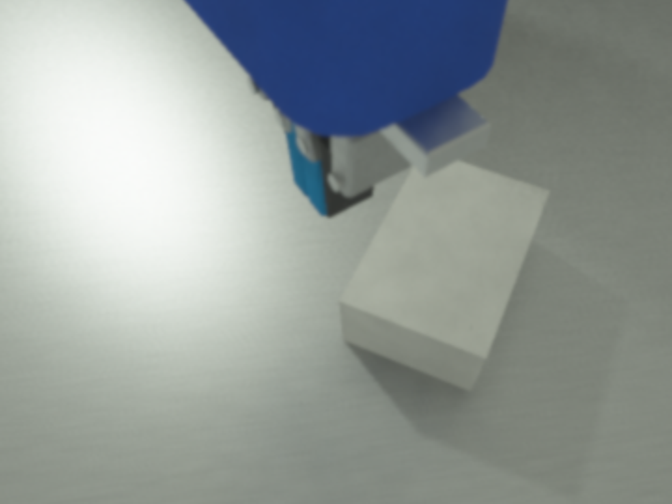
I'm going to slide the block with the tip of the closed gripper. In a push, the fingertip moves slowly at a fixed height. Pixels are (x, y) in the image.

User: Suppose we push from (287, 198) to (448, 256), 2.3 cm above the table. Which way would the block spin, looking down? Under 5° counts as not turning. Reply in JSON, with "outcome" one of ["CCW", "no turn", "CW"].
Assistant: {"outcome": "no turn"}
